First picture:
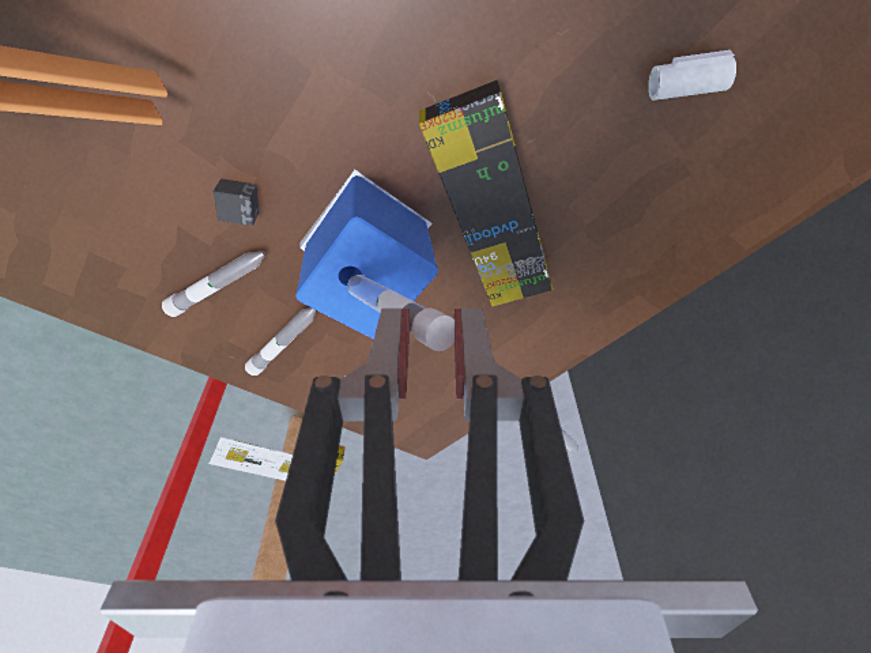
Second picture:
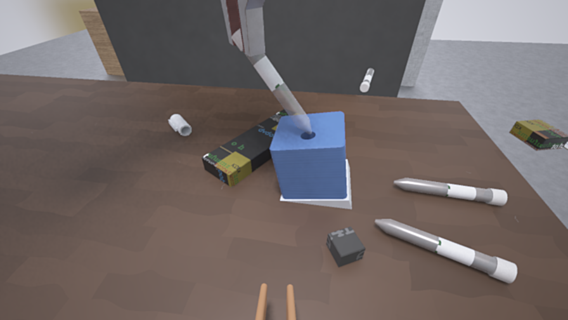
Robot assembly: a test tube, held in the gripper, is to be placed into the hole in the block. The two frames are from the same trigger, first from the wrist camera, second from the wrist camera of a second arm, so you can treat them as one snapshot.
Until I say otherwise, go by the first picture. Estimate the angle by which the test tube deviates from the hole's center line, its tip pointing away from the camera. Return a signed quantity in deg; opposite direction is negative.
20

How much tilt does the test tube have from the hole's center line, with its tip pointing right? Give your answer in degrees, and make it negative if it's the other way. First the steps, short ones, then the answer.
Tip at (350, 281)
50 mm back along its center line: (398, 308)
If it were straight, that would be at (348, 350)
The difference has a component of 48.1 px right
At about 2.62 px/mm, that's 48.1 / 2.62 = 18.4 mm
Its rear end leans asin(18.4 / 50) = 22° that way, so its tip points left
=> -22

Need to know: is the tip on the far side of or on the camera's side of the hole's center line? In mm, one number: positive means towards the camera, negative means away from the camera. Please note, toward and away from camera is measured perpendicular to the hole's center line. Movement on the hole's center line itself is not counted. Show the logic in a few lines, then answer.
The first picture: tip at (350, 281), hole at (350, 276)
The second picture: tip at (310, 133), hole at (308, 135)
Let g be the gap along the axis, d the offset away from the first picture's camera, and s the offset to the right in the first picture
s ≈ 0.3 mm
In the first picture it looks 2.3 mm out along the axis: 0.52 g + 0.85 d = 2.3
In the second picture it looks 1.2 mm out along the axis: 0.85 g + 0.2 d + 0.5 s = 1.2
Solving: g = 0.7 mm, d = 2.3 mm
=> -2.3
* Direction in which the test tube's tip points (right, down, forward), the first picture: [-0.51, -0.29, 0.81]
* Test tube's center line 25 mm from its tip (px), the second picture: (290, 105)
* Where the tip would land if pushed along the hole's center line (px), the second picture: (310, 134)
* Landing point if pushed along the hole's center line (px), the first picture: (350, 280)
